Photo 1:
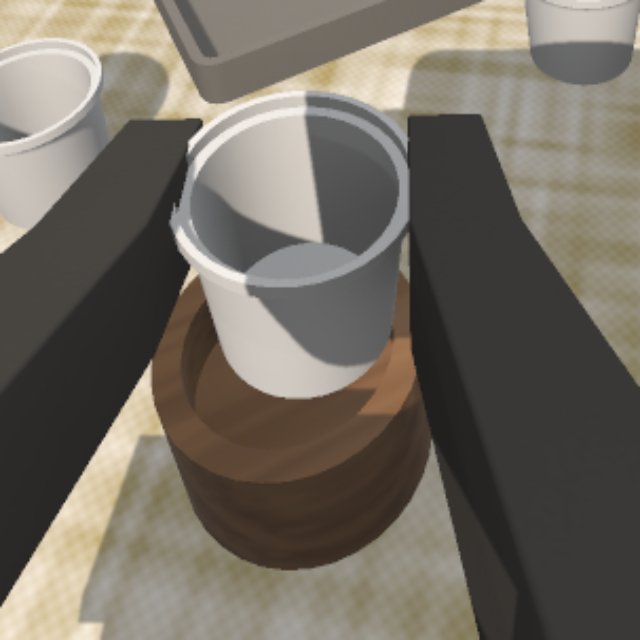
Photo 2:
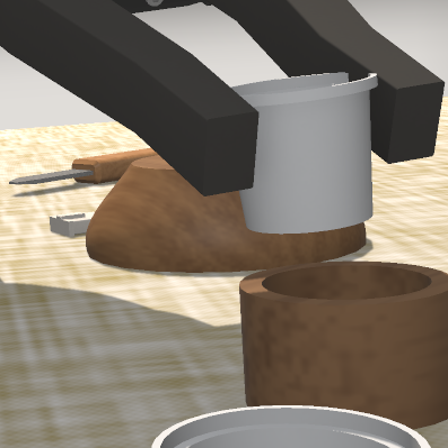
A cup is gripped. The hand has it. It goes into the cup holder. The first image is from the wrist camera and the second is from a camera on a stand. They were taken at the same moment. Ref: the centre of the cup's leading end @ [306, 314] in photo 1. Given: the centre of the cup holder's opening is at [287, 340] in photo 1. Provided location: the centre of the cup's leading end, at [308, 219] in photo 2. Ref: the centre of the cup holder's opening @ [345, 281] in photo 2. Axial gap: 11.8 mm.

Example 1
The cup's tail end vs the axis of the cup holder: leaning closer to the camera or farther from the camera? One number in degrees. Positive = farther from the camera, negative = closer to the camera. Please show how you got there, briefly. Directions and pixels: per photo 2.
If it were straight, the cup would be seen about 81° from end-on
It's seen about 79° from end-on
Its tail end leans 81 - 79 = 2° closer to the camera, so its leading end points farther from the camera
So: -2
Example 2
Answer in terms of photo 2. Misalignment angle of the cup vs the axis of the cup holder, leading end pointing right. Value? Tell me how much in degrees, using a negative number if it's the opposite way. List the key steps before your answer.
Leading end at [308, 219]
20 mm back along its center line: [296, 116]
If it were straight, that would be at [303, 115]
The difference has a component of 6.8 px left
At about 5.48 px/mm, that's 6.8 / 5.48 = 1.2 mm
Its tail end leans asin(1.2 / 20) = 3° that way, so its leading end points right
So: 3
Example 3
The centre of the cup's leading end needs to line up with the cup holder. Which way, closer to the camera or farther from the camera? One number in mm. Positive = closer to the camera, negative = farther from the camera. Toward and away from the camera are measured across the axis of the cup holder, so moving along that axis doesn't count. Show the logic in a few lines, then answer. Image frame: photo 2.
Photo 2: leading end at [308, 219], cup holder at [345, 281]
Photo 1: leading end at [306, 314], cup holder at [287, 340]
Let g be the gap along the axis, d the offset away from photo 2's camera, and s the offset to the right in photo 2
s ≈ -6.0 mm
In photo 2 it looks 11.8 mm out along the axis: 0.98 g + 0.21 d = 11.8
In photo 1 it looks 3.2 mm across the axis (right is positive): -0.72 d - 0.69 s = 3.2
Solving: g = 11.8 mm, d = 1.3 mm
So: 1.3
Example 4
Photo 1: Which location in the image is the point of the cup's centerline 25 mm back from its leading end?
[295, 185]
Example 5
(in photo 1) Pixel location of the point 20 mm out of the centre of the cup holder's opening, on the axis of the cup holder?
[267, 250]
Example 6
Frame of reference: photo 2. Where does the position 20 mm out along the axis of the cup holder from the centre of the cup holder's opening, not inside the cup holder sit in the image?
[340, 176]
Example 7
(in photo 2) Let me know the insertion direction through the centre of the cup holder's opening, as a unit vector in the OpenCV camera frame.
[0.07, 0.99, 0.09]
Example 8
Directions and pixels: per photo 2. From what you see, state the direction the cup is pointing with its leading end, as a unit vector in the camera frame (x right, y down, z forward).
[0.14, 0.98, 0.11]
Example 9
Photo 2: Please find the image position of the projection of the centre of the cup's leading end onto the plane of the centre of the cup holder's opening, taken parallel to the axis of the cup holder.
[311, 280]
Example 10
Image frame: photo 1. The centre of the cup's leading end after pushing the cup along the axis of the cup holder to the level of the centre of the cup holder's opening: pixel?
[317, 365]
